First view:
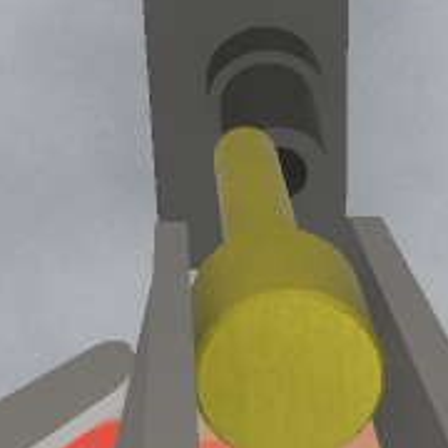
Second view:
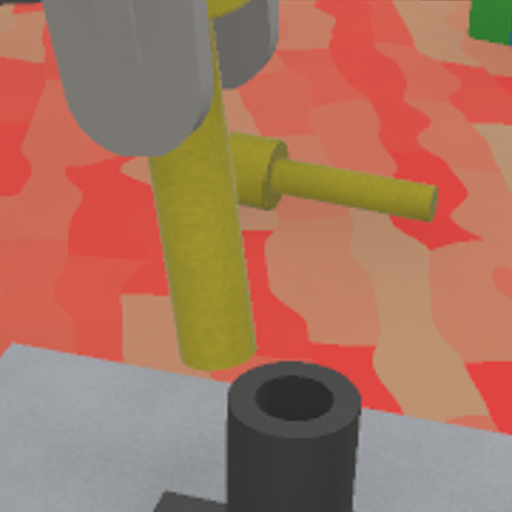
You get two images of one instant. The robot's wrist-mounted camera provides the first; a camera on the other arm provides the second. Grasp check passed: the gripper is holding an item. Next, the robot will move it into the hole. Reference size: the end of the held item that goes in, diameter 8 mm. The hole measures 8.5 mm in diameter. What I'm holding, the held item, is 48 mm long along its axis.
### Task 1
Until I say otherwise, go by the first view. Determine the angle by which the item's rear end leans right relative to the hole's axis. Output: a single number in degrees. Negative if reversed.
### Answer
3

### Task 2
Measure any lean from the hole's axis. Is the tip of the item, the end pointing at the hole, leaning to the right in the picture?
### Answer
No

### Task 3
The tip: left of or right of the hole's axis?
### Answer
Left

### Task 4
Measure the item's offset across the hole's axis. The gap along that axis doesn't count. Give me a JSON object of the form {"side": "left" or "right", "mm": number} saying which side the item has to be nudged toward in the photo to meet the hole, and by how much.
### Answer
{"side": "right", "mm": 3.8}

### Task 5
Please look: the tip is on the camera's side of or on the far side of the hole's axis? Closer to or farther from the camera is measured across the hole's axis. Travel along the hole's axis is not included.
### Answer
Camera's side

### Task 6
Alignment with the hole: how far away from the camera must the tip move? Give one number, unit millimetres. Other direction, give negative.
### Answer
7.5

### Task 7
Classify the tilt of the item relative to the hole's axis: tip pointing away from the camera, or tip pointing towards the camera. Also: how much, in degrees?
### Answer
Away, 9 deg

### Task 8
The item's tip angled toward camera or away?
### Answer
away

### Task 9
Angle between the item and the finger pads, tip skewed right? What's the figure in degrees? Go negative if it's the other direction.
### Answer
0

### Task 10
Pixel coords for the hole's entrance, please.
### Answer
(276, 174)

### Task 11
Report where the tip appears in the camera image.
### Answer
(245, 156)

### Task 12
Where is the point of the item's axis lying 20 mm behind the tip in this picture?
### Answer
(259, 228)

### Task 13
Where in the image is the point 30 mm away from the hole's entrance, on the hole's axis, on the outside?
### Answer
(295, 323)

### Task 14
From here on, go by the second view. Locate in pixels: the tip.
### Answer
(218, 351)

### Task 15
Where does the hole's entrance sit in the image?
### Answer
(294, 398)

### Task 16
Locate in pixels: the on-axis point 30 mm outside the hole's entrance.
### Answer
(304, 138)

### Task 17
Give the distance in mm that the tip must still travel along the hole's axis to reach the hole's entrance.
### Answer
7.1 mm

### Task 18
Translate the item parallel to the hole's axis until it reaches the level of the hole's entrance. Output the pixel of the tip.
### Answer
(218, 408)

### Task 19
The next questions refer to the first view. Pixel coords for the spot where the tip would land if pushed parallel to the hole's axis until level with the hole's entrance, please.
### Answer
(242, 128)

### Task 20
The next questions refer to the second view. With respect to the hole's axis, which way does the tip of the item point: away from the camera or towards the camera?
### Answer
Towards

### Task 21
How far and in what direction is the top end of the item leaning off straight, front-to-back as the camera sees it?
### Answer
4° away from the camera

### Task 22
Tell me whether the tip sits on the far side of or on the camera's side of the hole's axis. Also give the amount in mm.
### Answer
Camera's side, 2.2 mm

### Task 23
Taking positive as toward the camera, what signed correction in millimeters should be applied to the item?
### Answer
-2.2 mm
